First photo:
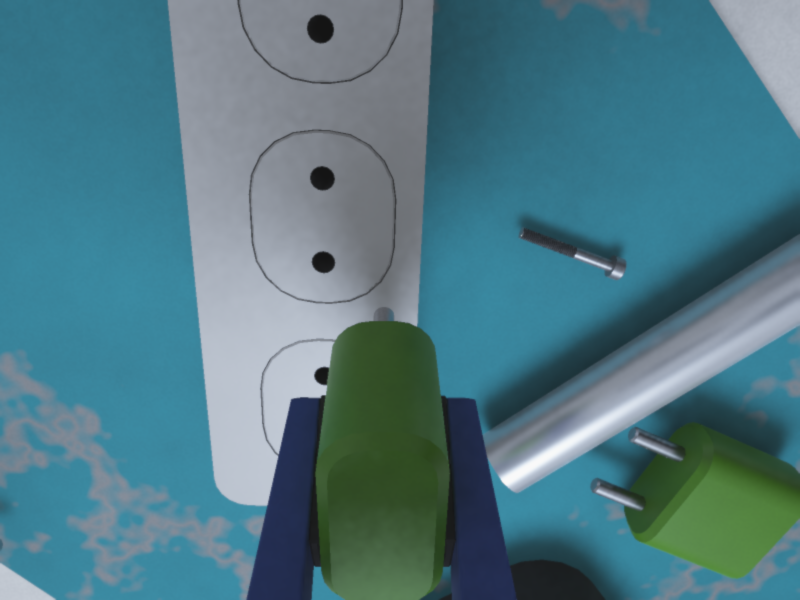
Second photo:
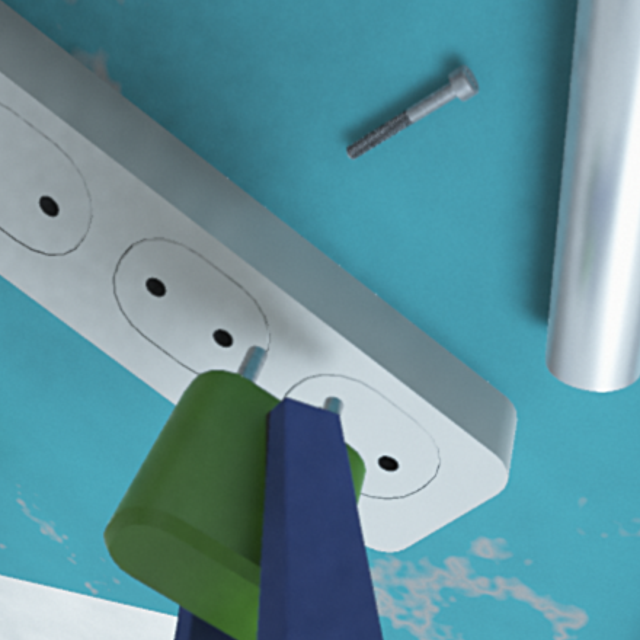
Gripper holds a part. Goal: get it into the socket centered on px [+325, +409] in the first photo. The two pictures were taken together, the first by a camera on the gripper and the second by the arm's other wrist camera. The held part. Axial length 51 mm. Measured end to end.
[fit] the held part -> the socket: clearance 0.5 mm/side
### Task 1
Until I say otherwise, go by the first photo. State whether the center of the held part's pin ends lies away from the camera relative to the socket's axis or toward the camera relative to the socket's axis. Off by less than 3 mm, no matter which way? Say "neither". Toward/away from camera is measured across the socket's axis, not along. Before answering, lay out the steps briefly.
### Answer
The first photo: tip at [383, 352], socket at [325, 409]
The second photo: tip at [296, 377], socket at [356, 439]
Let g be the gap along the axis, d the offset away from the first photo's camera, and s the offset to the right in the first photo
s ≈ 11.7 mm
In the first photo it looks -14.3 mm out along the axis: 0.56 g + 0.83 d - 0.05 s = -14.3
In the second photo it looks -15.9 mm across the axis (right is positive): 0.89 d + 0.45 s = -15.9
Solving: g = 10.8 mm, d = -23.8 mm
Answer: Toward

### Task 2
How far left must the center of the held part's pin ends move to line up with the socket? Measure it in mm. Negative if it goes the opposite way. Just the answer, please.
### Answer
+11.7

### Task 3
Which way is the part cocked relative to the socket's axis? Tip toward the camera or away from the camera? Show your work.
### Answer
Tip at [383, 352]
50 mm back along its center line: [382, 530]
If it were straight, that would be at [375, 511]
The difference has a component of 19.5 px away from the camera
At about 5.09 px/mm, that's 19.5 / 5.09 = 3.8 mm
Its tail end leans asin(3.8 / 50) = 4° that way, so its tip points toward the camera
Answer: Toward

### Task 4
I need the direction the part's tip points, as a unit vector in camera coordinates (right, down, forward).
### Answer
[-0.02, -0.48, 0.87]

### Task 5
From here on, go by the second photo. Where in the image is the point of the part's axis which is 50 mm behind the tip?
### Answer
[212, 588]

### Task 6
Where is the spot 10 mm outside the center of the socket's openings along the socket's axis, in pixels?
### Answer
[344, 470]

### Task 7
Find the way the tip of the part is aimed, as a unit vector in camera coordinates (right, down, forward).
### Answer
[0.27, -0.60, 0.75]

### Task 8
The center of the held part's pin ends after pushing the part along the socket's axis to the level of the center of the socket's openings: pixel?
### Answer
[312, 348]

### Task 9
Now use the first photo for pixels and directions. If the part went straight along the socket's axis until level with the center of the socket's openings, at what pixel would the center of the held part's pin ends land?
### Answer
[384, 330]
